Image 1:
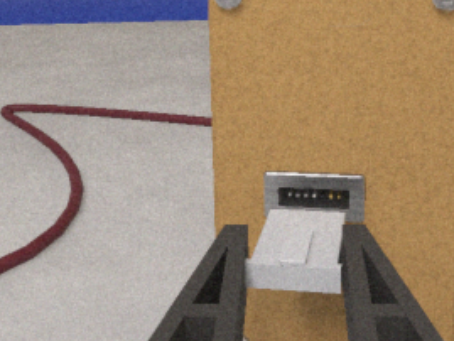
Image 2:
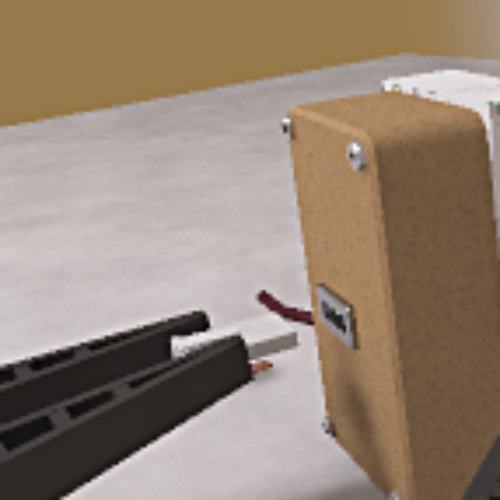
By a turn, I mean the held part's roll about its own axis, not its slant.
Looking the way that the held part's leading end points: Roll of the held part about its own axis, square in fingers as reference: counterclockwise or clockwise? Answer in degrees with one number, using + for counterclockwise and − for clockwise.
0
